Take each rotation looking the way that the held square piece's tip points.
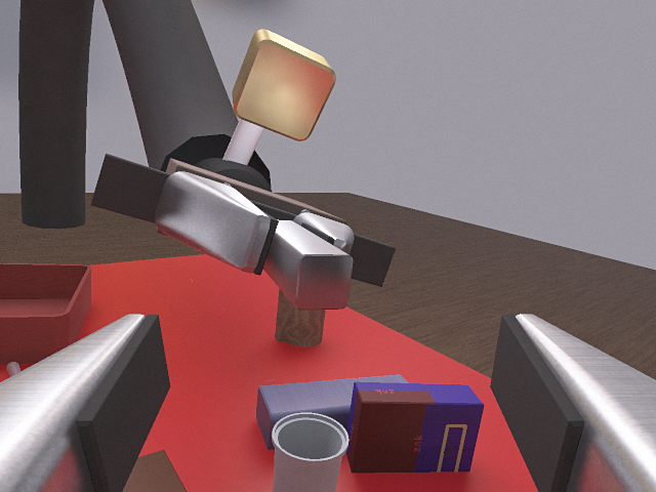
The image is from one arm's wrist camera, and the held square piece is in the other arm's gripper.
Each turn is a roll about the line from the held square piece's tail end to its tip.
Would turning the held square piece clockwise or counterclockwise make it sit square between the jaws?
counterclockwise
